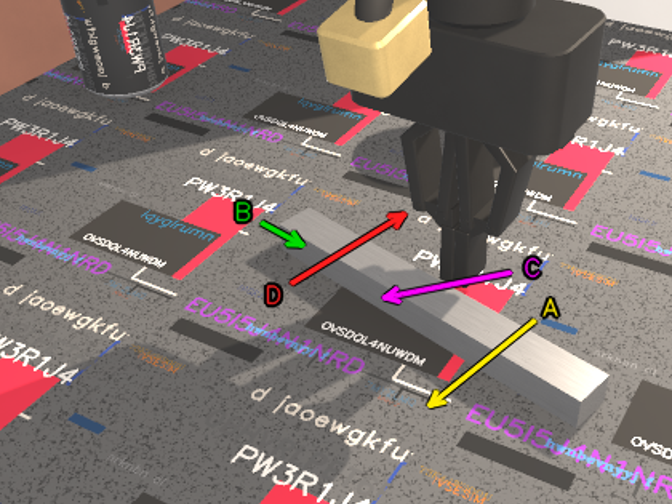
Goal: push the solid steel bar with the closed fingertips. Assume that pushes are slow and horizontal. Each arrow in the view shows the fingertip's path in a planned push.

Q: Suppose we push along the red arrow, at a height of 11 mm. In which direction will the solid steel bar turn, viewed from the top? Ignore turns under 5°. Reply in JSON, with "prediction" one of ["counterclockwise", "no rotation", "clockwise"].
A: {"prediction": "clockwise"}
